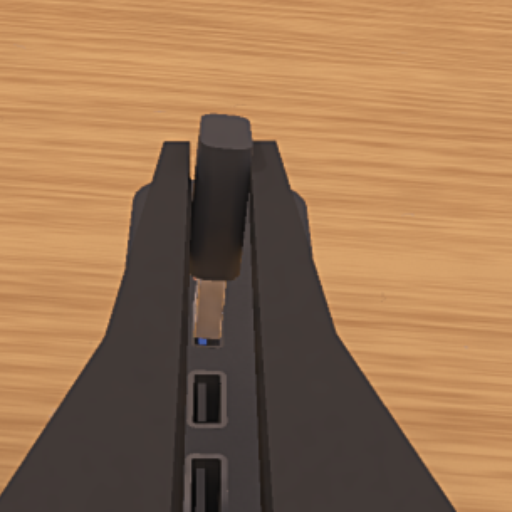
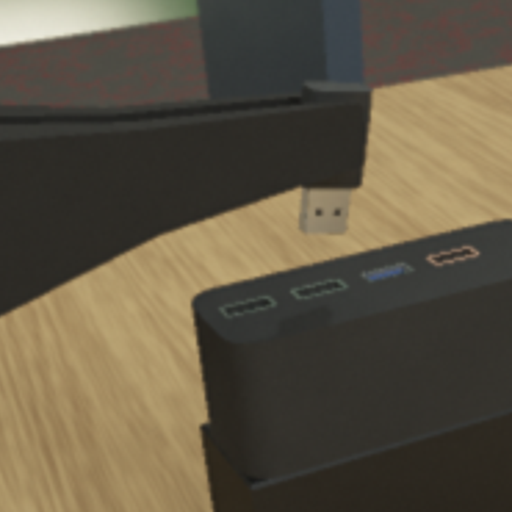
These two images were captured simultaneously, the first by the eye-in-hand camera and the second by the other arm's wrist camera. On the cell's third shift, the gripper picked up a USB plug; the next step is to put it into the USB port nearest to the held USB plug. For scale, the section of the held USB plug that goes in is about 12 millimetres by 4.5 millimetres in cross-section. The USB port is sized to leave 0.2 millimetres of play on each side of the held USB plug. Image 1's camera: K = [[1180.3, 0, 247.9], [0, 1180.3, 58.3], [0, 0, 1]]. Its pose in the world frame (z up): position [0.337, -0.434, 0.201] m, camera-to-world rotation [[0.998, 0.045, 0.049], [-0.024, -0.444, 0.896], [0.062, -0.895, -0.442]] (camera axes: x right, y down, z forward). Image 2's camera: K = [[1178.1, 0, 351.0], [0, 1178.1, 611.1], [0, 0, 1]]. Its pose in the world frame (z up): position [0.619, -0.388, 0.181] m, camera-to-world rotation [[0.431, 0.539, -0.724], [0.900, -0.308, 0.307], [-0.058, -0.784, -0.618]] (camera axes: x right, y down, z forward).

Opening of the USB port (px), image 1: (207, 398)
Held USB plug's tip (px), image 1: (206, 322)
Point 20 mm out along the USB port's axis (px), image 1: (212, 308)
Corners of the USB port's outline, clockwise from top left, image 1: (193, 374), (221, 374), (221, 424), (192, 423)
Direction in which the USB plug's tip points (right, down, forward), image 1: [-0.10, 0.96, 0.27]
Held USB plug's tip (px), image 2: (322, 231)
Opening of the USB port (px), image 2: (318, 289)
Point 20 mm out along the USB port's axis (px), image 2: (313, 214)
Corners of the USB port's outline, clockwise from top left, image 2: (293, 291), (336, 280), (344, 287), (301, 297)
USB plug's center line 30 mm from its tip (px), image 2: (335, 109)
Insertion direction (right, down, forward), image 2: [0.06, 0.78, 0.62]
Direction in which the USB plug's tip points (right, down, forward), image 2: [-0.13, 0.80, 0.58]
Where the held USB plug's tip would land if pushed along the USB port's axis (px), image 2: (326, 286)
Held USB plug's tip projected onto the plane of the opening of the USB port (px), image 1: (202, 388)

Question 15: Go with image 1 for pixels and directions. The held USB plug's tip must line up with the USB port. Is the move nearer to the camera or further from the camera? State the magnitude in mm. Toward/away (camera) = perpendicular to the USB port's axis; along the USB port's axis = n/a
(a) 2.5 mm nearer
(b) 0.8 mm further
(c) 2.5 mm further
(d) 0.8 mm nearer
a

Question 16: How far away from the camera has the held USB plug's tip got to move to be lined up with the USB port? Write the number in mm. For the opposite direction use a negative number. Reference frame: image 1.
-2.5

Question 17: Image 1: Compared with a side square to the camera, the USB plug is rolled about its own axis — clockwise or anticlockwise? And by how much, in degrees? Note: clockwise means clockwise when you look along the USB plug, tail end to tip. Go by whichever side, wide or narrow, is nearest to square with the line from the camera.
Anticlockwise, 3 deg

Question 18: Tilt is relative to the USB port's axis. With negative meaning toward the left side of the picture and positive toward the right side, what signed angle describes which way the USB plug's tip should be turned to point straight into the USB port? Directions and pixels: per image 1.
+2°

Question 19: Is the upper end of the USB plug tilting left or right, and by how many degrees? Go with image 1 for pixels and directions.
Right, 2 degrees

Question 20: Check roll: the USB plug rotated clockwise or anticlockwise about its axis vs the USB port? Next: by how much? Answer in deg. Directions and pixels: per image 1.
0 deg

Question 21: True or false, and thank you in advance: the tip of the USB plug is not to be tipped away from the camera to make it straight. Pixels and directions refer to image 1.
False

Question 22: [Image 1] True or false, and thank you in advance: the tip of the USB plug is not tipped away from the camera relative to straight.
True
